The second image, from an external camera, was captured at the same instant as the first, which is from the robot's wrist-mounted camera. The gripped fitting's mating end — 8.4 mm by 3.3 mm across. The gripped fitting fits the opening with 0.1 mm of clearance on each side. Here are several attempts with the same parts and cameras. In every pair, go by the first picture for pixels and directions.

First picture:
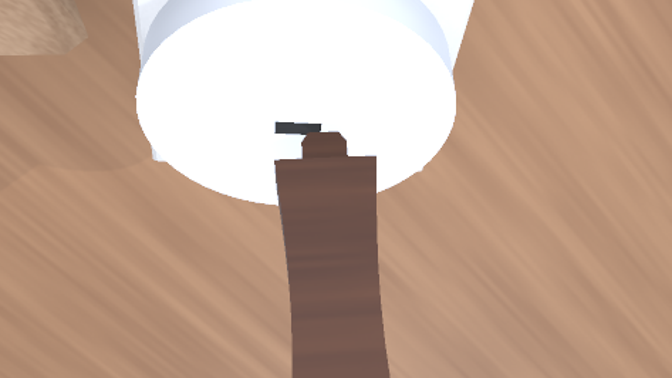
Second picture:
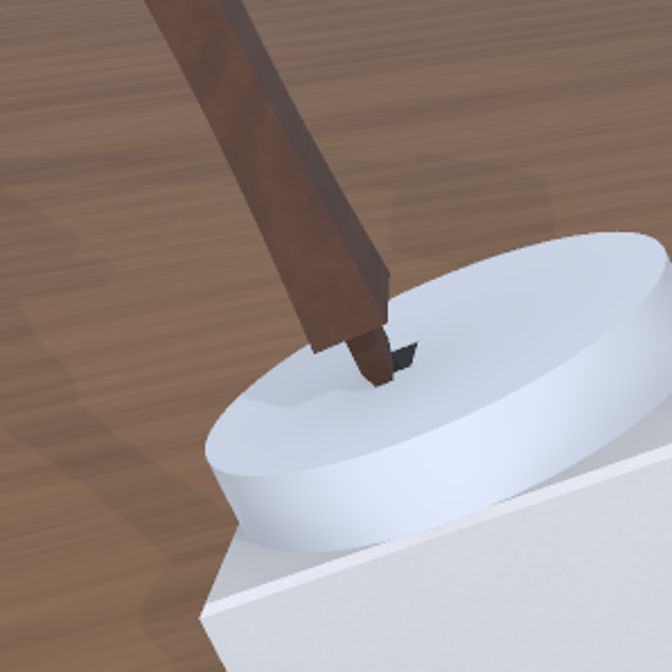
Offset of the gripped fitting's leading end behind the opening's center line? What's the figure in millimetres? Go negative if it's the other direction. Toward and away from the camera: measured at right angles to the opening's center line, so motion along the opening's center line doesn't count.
1.8
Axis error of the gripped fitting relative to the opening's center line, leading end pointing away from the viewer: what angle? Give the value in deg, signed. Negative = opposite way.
0
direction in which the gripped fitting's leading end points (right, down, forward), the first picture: [-0.10, -0.81, 0.58]
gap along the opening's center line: 0.3 mm

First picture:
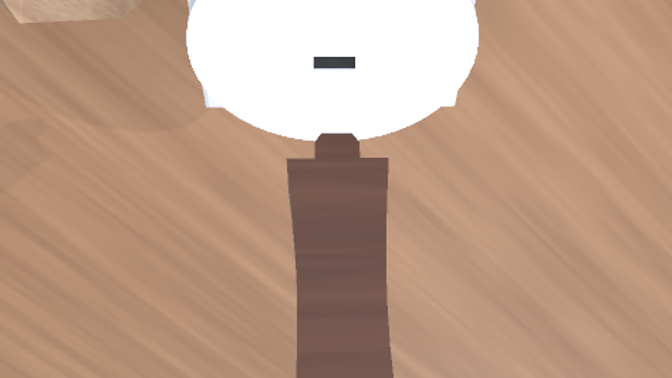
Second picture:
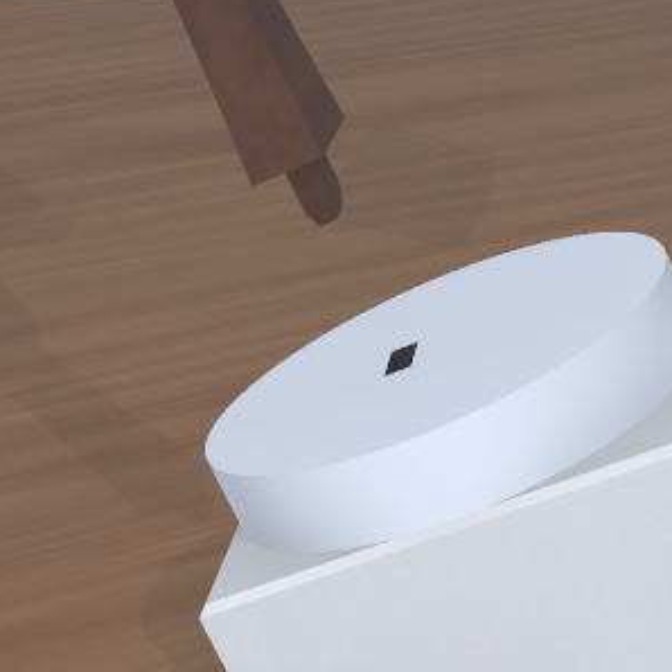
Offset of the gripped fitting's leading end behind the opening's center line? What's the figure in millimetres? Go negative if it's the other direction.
0.0
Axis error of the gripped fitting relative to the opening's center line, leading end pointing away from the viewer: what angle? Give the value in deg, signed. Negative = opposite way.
0
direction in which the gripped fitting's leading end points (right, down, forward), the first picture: [-0.06, -0.80, 0.59]
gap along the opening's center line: 19.5 mm

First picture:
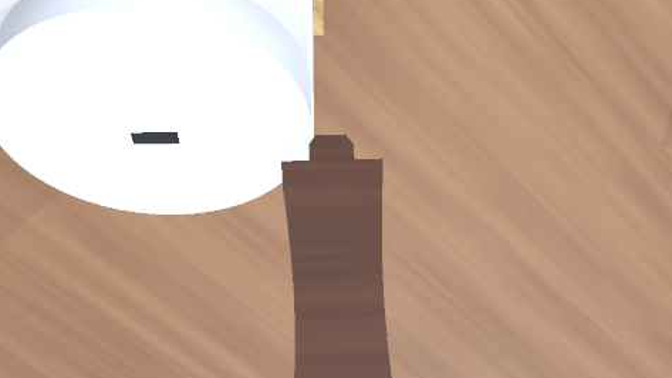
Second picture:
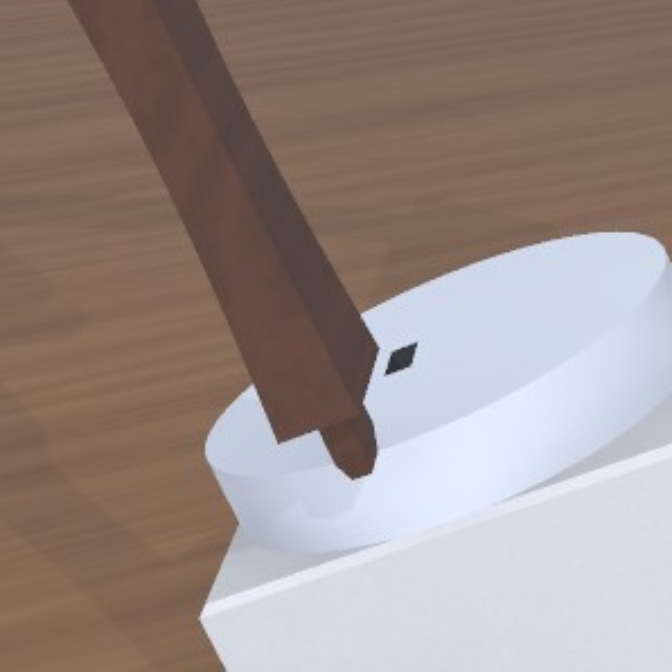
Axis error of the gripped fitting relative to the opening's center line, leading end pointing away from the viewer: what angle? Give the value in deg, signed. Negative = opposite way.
1
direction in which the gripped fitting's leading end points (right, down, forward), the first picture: [-0.08, -0.80, 0.60]
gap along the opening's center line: 0.2 mm

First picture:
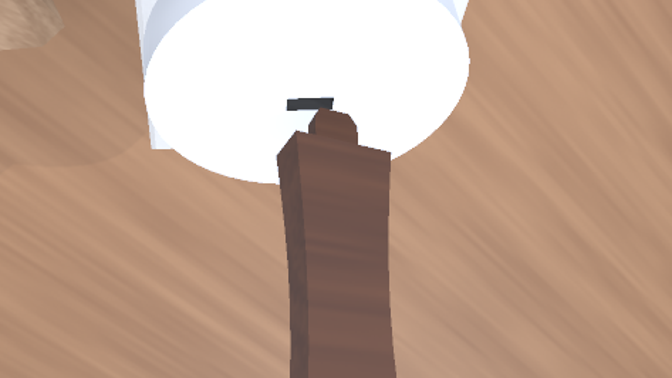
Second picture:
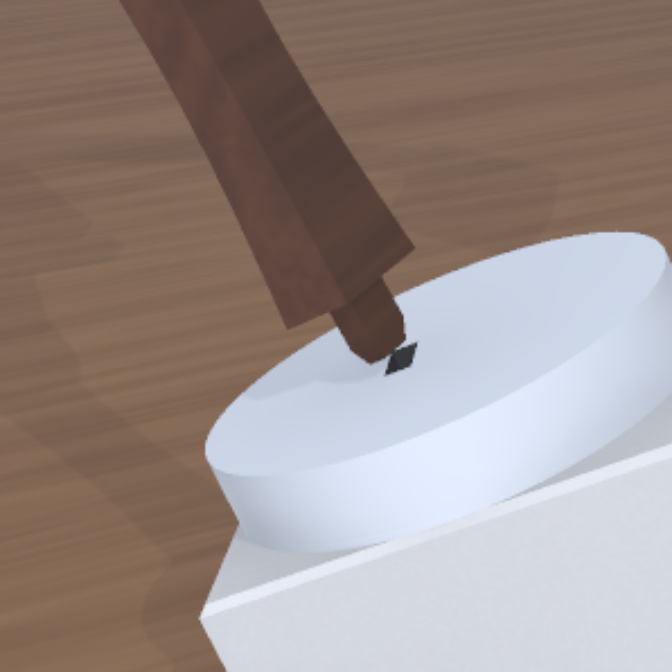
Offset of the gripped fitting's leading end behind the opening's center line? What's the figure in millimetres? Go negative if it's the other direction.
0.9
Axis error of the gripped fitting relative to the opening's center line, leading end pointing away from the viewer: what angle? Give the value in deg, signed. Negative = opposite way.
-3
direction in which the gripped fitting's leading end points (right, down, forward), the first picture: [-0.07, -0.86, 0.51]
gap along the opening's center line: 2.4 mm
